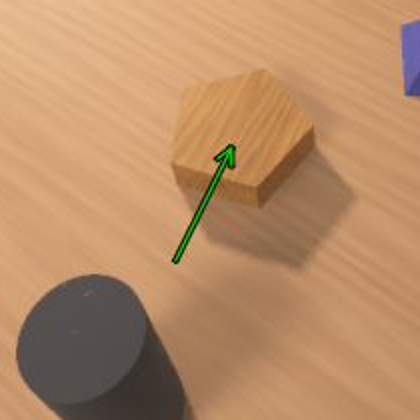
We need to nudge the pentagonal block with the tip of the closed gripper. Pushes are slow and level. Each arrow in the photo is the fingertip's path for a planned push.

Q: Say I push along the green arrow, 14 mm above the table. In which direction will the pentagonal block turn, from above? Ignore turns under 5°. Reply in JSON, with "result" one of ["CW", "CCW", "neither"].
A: {"result": "neither"}

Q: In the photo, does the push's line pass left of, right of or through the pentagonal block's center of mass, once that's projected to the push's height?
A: Through it

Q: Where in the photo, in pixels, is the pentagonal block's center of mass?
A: (240, 135)

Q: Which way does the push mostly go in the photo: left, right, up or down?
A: up

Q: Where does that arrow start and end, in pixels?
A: From (175, 261) to (231, 148)
